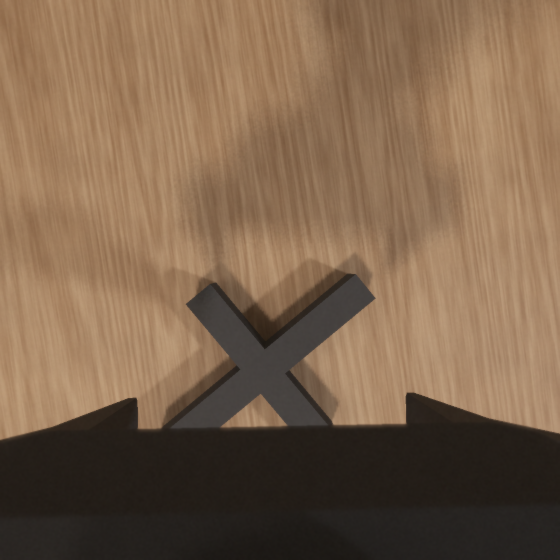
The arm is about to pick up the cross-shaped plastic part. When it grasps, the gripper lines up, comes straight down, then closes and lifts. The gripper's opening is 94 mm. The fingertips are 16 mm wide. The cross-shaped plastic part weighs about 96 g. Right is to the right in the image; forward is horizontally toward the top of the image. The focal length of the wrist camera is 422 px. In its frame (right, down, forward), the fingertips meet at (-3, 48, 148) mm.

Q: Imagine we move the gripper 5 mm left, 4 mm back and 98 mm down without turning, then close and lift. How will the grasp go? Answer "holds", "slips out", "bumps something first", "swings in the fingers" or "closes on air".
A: holds
